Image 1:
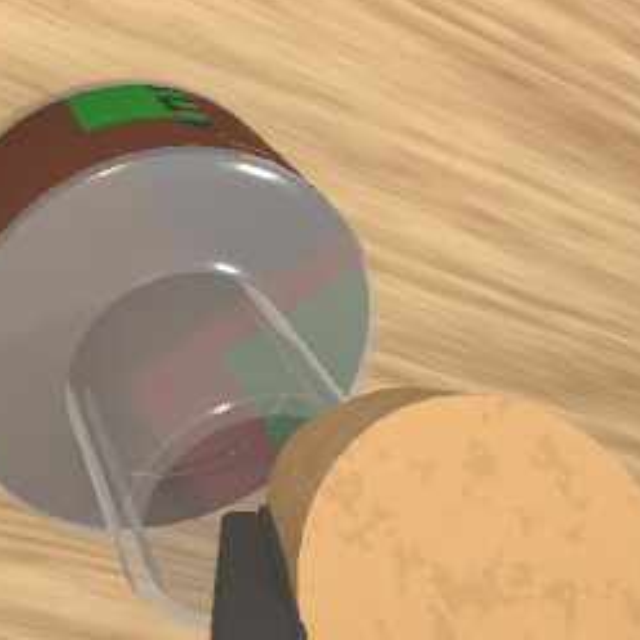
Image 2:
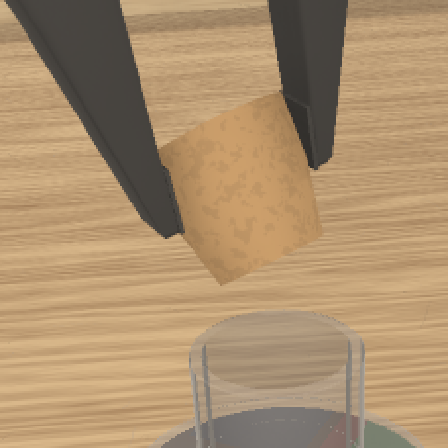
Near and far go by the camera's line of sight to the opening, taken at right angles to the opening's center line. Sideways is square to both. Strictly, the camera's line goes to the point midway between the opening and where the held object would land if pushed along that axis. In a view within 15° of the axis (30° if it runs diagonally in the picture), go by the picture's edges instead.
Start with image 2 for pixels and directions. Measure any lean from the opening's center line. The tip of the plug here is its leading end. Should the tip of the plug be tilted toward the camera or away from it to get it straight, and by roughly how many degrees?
Away from the camera, 23°
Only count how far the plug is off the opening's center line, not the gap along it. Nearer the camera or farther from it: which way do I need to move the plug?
Nearer the camera.
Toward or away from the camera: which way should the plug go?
Toward the camera
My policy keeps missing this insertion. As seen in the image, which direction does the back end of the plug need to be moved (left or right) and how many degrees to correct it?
Right, 23 degrees
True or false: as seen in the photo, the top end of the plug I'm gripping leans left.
True
